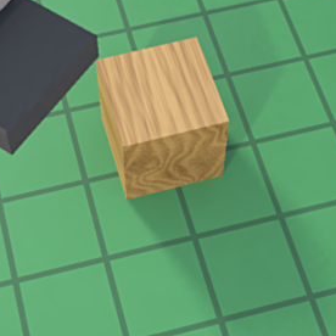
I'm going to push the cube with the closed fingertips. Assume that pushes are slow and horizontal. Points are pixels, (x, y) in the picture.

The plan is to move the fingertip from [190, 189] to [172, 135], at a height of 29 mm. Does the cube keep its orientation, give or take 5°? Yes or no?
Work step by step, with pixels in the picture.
In the picture, it goes mostly up.
The center of mass is at [161, 119]. Projected to the push's height, it's at [161, 103].
The push's line passes through the center of mass.
Pushing up, through the center of mass, slides it with almost no turn.
Answer: Yes
